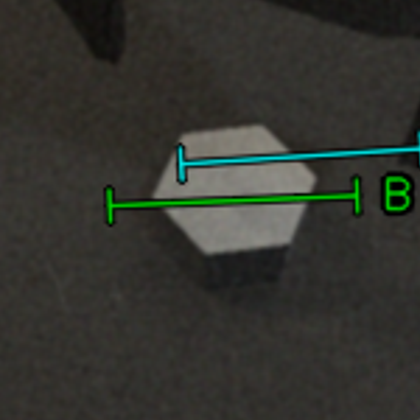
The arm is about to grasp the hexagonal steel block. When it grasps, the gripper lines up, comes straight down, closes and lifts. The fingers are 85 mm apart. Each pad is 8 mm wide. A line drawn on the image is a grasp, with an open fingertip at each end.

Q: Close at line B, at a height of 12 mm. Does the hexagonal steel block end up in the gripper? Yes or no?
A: Yes
